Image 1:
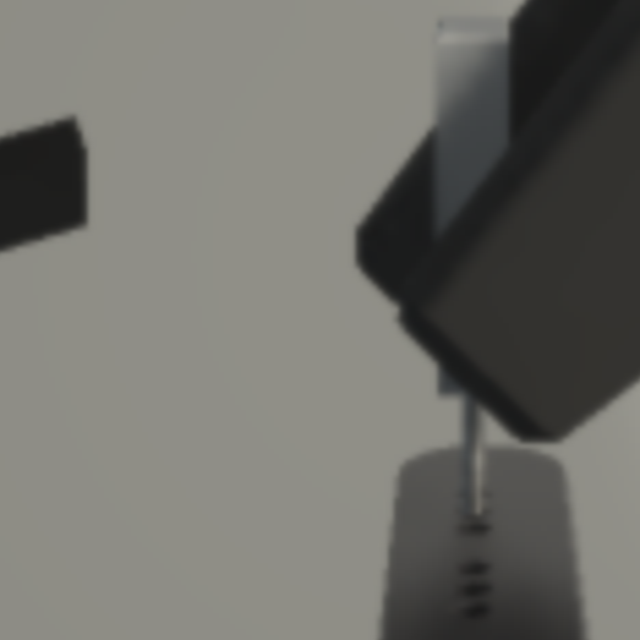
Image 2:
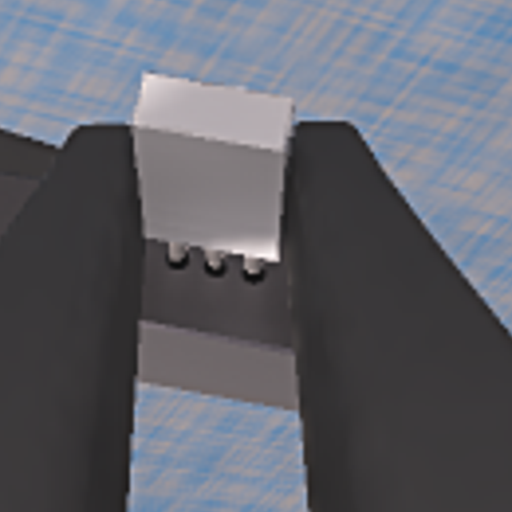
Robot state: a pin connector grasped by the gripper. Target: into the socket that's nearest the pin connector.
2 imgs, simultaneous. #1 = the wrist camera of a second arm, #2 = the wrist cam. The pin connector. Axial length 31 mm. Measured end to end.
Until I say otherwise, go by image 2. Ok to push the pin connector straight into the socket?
Yes. It's lined up and straight, so guide it straight in.
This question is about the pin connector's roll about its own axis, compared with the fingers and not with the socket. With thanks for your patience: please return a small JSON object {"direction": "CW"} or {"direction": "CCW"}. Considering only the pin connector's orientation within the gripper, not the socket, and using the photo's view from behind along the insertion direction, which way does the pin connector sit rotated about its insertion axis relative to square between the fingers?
{"direction": "CW"}
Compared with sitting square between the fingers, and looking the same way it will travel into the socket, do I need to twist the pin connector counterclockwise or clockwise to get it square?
counterclockwise
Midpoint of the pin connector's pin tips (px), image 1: (473, 494)
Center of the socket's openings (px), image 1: (472, 510)
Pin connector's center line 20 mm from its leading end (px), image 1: (472, 196)
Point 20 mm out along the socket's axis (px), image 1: (472, 213)
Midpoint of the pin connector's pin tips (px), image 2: (215, 260)
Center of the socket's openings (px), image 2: (216, 264)
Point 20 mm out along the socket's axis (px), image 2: (215, 174)
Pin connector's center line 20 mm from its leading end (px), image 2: (214, 169)
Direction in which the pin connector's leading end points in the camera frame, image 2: [-0.01, 0.57, 0.82]
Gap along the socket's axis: 0.1 cm
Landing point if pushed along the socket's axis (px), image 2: (215, 264)
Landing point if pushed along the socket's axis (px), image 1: (473, 511)
